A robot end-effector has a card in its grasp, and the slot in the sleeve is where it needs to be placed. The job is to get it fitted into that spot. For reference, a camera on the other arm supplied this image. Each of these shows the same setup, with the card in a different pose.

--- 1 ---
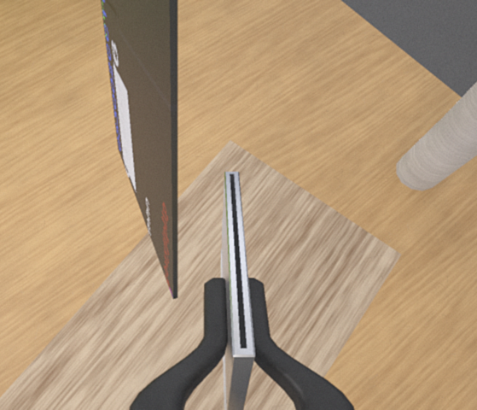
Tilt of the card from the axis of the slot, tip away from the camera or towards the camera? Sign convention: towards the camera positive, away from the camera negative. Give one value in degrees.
6
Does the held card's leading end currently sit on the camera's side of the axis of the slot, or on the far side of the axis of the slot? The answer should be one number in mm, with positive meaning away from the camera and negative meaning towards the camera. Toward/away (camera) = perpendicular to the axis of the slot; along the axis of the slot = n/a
1.8
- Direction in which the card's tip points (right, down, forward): [-0.05, 0.77, 0.64]
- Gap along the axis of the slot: 12.8 mm

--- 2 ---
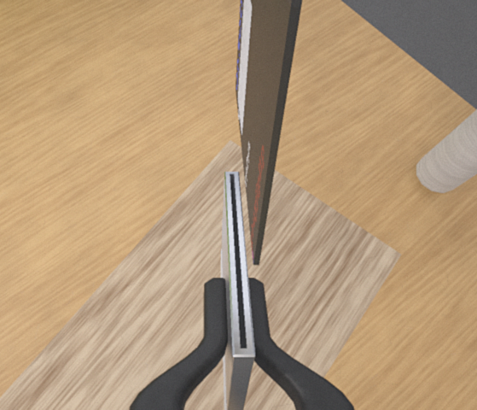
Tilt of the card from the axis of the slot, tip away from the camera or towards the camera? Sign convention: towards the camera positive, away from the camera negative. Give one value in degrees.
0
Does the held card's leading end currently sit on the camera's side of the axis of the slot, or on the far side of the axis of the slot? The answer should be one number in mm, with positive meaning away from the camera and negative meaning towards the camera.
0.0
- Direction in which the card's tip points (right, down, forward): [0.00, 0.70, 0.72]
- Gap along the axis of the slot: 28.3 mm

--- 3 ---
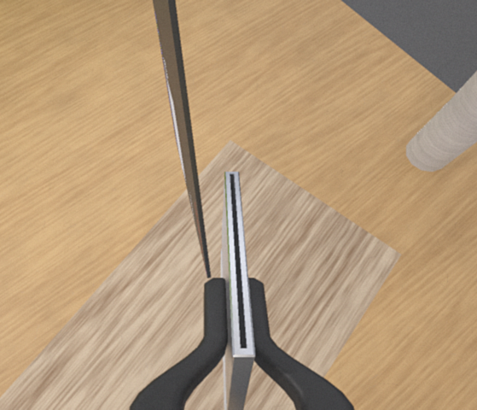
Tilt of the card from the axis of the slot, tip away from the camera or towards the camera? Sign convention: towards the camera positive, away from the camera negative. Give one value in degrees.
2
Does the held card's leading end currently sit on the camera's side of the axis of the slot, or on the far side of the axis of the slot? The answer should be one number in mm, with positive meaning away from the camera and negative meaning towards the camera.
12.3
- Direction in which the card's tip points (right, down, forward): [0.08, 0.72, 0.69]
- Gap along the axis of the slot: 4.2 mm

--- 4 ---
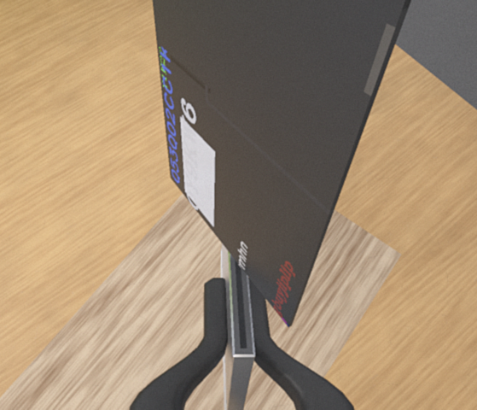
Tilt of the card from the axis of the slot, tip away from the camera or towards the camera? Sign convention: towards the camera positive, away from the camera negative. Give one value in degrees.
-2
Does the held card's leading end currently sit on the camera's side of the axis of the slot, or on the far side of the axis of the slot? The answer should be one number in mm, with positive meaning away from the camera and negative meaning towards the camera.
0.1
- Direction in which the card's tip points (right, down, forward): [0.00, 0.67, 0.74]
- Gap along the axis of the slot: 1.0 mm
